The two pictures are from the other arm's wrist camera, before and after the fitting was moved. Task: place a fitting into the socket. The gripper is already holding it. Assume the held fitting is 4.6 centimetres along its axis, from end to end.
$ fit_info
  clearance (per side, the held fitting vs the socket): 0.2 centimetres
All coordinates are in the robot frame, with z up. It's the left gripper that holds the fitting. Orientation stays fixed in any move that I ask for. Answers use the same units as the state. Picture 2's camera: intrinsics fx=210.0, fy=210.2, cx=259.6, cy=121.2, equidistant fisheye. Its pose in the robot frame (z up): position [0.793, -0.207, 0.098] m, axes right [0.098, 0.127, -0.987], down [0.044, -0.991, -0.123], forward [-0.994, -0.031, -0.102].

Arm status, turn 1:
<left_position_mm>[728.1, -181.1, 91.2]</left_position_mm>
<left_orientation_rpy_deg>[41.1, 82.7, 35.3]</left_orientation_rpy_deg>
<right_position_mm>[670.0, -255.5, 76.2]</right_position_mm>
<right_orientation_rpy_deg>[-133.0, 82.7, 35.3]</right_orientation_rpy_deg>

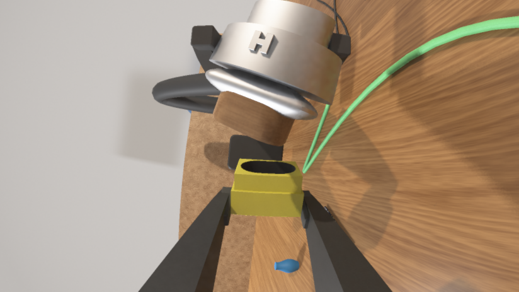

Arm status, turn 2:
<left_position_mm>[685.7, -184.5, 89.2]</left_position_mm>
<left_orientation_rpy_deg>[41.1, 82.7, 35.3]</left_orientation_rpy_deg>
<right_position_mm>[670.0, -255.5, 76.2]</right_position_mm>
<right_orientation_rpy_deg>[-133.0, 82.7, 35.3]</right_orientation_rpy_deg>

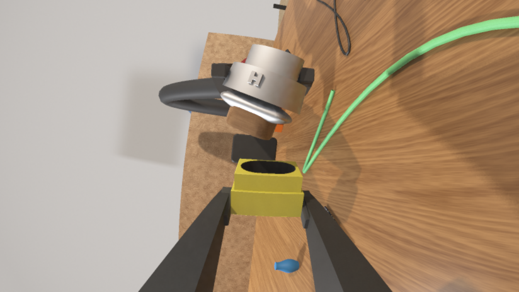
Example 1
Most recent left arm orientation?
[41.1, 82.7, 35.3]

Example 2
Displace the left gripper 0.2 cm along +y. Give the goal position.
[685.7, -182.5, 89.2]

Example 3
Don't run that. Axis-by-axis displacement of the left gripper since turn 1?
[-42.4, -3.4, -2.0]
